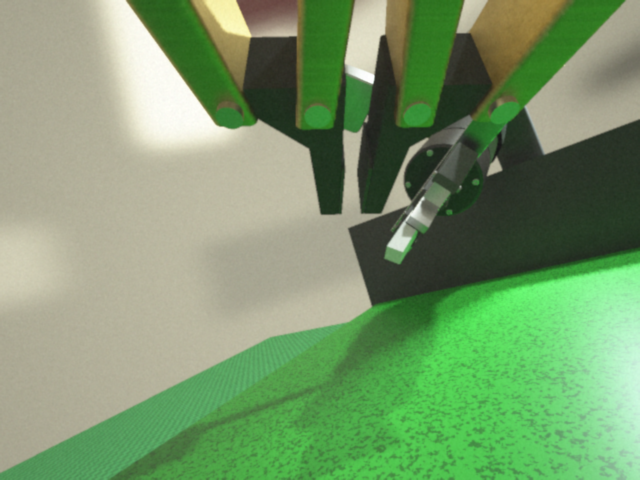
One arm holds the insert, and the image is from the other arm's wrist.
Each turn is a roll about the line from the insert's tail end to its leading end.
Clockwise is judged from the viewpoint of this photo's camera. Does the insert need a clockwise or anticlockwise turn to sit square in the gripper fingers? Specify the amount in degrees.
20° clockwise
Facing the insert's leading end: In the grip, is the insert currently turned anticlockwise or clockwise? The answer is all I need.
Anticlockwise
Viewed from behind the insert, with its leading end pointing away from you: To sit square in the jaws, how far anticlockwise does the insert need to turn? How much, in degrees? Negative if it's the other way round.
+20
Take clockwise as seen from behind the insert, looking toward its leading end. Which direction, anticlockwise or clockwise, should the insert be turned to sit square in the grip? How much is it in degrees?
20° anticlockwise
